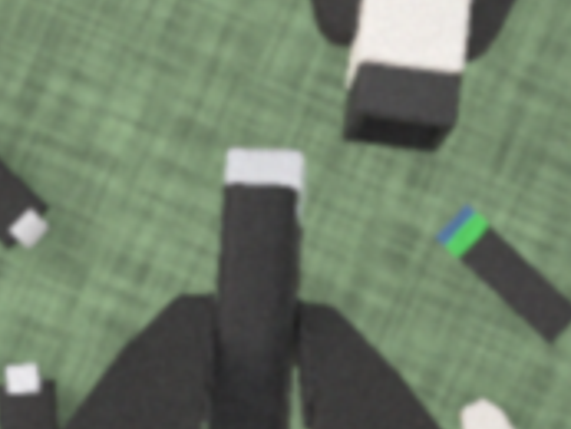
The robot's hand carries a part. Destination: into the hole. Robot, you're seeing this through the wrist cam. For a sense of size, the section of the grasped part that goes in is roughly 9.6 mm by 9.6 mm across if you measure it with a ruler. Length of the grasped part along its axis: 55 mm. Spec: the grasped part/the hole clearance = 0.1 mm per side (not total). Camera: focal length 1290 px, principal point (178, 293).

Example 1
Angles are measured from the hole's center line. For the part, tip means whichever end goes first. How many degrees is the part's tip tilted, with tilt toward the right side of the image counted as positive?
-3.0°
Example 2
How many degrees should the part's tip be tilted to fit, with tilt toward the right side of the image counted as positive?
3.0°
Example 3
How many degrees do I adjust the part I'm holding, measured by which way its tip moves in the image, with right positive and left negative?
3.0°
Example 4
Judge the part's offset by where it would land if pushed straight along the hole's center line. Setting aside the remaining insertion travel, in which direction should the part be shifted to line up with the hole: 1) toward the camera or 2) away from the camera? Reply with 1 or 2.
1
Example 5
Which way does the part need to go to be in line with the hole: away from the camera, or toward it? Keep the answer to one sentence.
It needs to go toward the camera.
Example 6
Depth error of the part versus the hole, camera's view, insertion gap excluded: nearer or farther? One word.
farther
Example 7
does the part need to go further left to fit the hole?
no
